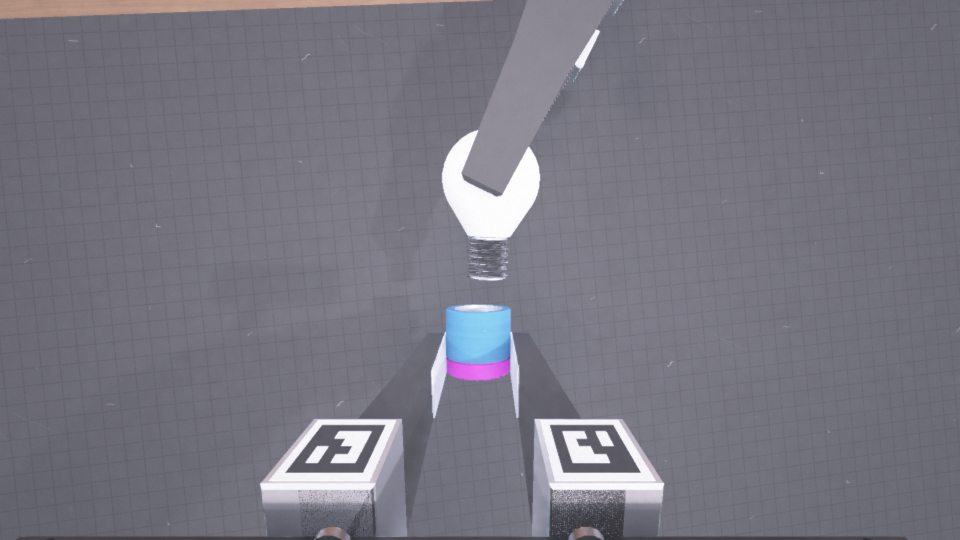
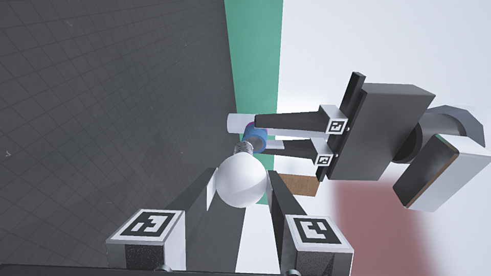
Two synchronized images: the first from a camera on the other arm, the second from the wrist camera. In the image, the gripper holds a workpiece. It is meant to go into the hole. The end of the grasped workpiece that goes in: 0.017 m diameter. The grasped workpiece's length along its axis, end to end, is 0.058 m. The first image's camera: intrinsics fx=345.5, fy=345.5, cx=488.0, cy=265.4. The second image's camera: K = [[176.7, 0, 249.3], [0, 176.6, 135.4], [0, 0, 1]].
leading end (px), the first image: (487,277)
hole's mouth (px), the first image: (478,308)
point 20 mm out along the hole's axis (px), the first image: (478,256)
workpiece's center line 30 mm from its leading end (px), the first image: (490,203)
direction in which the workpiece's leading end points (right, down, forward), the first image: [-0.04, 0.99, 0.13]
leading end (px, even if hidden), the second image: (243,147)
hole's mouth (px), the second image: (253,144)
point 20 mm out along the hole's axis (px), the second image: (250,157)
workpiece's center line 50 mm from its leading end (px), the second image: (240,192)
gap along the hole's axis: 11 mm
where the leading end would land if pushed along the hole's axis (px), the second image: (245,140)
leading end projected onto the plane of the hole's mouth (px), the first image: (487,305)

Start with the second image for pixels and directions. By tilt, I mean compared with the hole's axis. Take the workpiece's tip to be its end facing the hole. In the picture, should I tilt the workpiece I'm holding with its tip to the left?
No

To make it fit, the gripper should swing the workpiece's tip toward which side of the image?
Right

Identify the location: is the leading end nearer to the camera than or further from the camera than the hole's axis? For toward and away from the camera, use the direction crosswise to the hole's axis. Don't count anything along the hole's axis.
nearer

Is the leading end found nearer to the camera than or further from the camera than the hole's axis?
nearer

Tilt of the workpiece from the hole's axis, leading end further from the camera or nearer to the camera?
further

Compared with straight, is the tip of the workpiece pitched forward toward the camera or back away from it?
The tip is pitched back away from the camera.
